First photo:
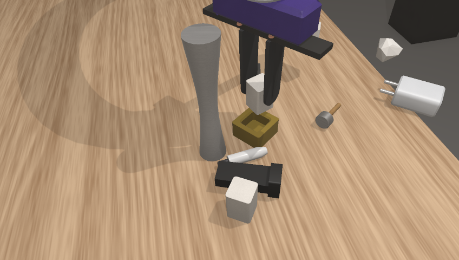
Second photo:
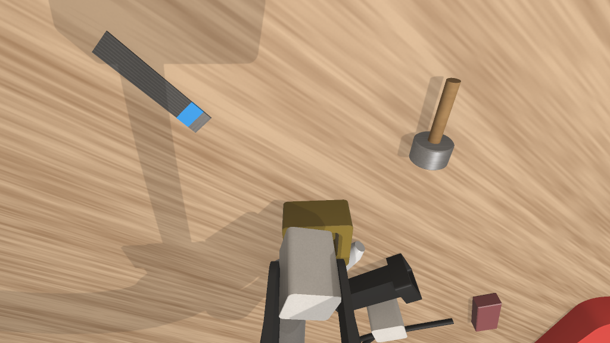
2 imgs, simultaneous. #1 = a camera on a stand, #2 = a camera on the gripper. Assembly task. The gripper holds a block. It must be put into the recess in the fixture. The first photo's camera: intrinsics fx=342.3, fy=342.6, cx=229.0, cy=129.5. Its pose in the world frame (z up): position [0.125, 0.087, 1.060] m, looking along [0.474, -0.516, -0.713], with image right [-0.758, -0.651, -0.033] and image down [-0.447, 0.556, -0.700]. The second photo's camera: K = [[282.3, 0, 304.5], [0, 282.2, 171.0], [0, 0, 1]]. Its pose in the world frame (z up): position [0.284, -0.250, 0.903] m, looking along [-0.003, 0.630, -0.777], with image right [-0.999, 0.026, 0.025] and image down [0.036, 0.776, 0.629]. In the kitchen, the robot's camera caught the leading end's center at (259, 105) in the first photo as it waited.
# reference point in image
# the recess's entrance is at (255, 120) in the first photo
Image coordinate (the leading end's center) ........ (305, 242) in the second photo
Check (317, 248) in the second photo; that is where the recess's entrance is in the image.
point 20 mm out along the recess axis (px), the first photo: (255, 105)
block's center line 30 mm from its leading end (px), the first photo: (260, 83)
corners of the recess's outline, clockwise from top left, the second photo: (295, 236), (339, 234), (337, 260), (297, 261)
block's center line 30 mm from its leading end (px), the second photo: (309, 304)
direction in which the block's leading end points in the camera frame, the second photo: [-0.06, -0.65, 0.76]
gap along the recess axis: 7 mm
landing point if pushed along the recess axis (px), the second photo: (304, 231)
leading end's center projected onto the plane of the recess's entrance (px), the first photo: (259, 110)
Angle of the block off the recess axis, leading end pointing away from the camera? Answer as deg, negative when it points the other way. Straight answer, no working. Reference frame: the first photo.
+3
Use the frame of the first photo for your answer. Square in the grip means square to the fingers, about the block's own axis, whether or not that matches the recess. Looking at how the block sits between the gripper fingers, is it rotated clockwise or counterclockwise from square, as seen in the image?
Clockwise
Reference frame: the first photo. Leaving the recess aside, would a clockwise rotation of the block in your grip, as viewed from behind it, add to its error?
Yes
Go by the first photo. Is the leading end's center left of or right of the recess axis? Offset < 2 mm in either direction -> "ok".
right
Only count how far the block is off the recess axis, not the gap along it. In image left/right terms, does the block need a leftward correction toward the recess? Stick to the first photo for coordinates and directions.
Yes
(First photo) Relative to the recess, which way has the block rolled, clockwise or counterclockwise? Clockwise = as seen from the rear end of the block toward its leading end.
clockwise
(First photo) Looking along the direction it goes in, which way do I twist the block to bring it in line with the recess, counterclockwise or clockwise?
Twist it 16° counterclockwise.
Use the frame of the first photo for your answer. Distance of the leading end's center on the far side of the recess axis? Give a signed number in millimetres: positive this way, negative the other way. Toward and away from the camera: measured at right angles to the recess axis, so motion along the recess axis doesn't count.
+16
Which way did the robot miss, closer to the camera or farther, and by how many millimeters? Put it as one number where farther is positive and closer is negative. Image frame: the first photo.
+16 mm
